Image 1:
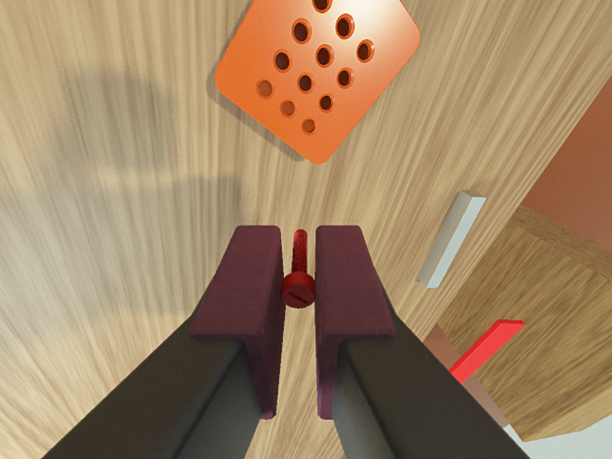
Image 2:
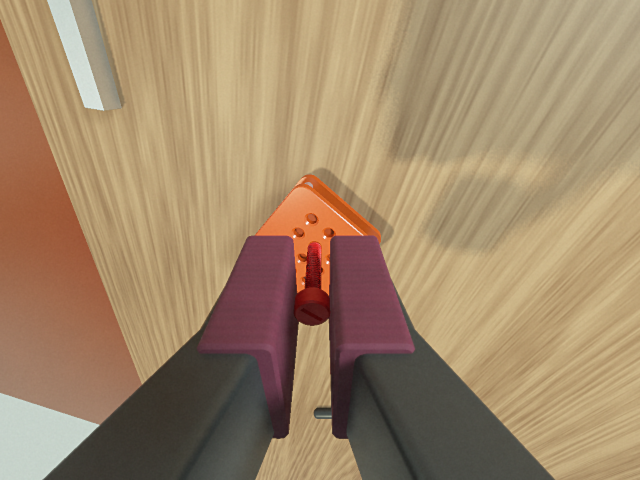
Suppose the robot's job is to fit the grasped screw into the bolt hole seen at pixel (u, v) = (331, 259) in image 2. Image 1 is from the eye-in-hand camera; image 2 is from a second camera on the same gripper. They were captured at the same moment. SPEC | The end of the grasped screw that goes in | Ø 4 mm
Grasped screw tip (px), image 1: [300, 234]
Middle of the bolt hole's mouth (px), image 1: [282, 61]
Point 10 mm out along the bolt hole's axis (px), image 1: [285, 60]
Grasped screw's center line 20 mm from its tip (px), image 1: [298, 283]
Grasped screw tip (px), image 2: [314, 247]
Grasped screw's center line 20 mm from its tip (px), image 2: [312, 299]
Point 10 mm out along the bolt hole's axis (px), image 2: [328, 271]
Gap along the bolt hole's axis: 52.4 mm
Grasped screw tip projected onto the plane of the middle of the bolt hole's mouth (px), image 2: [338, 183]
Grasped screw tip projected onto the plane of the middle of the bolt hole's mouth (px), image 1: [282, 172]

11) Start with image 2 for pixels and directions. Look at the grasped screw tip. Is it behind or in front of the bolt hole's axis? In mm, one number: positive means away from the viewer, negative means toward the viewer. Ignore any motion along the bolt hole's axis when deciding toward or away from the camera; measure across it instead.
-42.4

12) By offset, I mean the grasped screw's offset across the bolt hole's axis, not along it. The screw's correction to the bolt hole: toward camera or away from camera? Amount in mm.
Away from camera, 42.4 mm.

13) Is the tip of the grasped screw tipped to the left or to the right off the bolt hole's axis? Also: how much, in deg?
Left, 10°

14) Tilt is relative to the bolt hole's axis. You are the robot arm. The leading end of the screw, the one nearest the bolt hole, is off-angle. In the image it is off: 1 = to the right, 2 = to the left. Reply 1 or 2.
2

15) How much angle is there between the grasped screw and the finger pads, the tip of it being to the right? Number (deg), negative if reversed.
0

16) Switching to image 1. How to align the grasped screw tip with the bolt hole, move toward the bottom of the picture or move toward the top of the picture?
Up

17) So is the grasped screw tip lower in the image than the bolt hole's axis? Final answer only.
Yes
